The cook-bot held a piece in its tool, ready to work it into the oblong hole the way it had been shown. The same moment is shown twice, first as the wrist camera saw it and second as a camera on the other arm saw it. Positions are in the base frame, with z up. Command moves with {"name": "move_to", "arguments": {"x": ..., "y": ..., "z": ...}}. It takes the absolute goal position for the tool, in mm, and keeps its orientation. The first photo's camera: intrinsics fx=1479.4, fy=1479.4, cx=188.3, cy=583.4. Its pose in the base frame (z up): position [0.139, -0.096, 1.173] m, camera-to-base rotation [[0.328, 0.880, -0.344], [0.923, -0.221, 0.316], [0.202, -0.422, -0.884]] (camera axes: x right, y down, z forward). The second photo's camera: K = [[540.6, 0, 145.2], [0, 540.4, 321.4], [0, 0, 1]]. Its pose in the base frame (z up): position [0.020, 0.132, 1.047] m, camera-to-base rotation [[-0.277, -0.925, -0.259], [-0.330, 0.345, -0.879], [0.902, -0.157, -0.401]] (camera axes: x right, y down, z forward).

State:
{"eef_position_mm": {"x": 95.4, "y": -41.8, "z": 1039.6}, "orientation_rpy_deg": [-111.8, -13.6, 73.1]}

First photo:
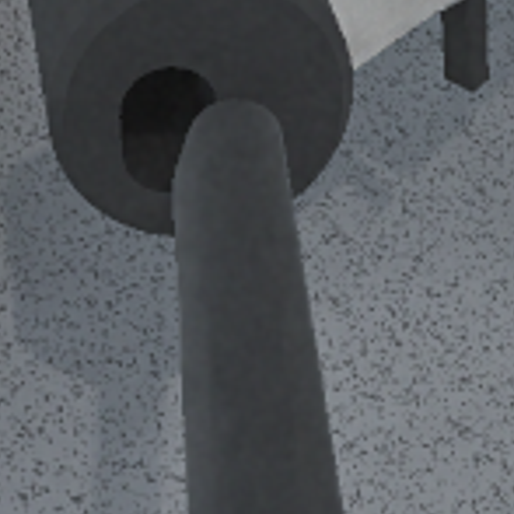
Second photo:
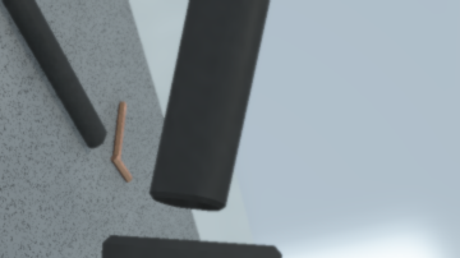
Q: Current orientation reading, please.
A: [-111.8, -13.6, 73.1]
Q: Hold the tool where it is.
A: {"name": "move_to", "arguments": {"x": 95.4, "y": -41.8, "z": 1039.6}}
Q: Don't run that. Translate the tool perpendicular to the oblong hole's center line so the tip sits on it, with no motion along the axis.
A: {"name": "move_to", "arguments": {"x": 94.0, "y": -48.9, "z": 1038.3}}
